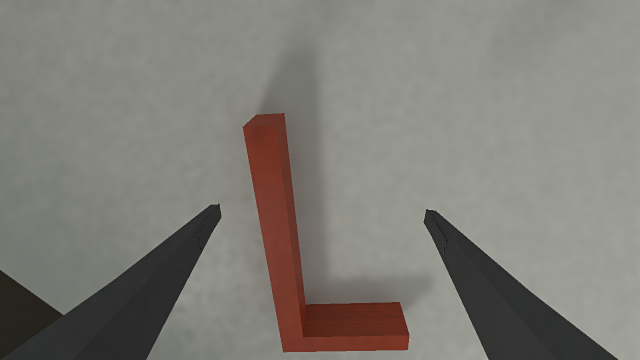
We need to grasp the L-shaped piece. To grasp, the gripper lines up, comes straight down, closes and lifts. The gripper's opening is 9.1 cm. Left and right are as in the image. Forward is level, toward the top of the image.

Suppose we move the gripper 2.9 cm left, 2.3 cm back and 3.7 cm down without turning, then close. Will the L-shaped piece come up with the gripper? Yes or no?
Yes

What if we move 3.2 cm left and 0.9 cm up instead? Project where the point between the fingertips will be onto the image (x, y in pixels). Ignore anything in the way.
(244, 223)

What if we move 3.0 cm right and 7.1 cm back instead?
(375, 323)
